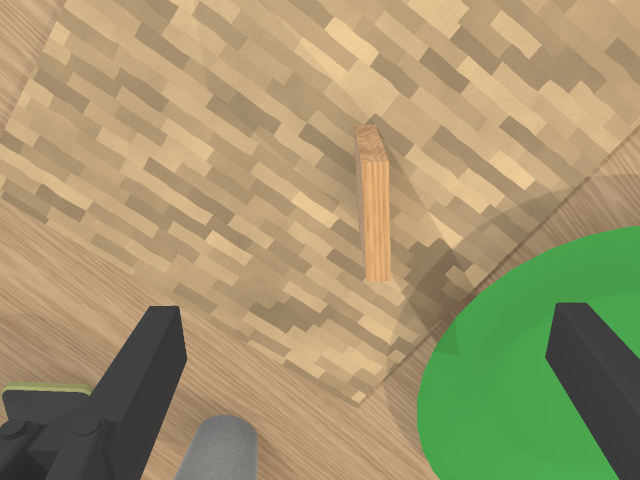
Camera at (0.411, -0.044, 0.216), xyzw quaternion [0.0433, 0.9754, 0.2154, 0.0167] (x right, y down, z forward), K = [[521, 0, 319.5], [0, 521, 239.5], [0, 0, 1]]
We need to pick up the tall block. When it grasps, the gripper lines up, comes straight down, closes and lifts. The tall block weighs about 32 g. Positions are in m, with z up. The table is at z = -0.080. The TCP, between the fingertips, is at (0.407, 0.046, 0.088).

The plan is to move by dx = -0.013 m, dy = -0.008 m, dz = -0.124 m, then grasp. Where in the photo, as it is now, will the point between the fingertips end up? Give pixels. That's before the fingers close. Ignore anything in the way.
(373, 174)

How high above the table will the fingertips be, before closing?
0.044 m

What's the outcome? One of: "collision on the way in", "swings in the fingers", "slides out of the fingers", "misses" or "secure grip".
secure grip

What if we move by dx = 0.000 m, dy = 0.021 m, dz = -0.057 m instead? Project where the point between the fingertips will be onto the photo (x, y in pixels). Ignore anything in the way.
(359, 295)

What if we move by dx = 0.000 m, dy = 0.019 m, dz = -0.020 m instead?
(364, 343)

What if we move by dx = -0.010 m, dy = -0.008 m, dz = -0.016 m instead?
(392, 278)

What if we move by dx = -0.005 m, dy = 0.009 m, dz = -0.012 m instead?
(381, 334)
